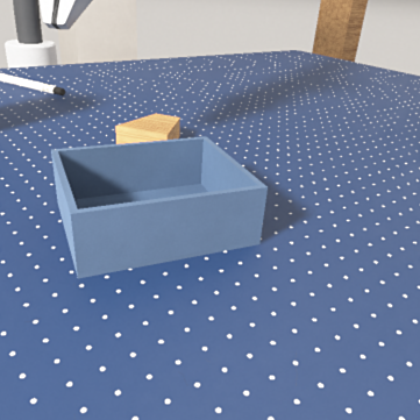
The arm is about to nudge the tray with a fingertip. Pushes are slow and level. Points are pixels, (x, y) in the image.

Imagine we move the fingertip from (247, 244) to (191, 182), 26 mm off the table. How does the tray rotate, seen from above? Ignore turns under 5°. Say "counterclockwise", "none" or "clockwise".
counterclockwise
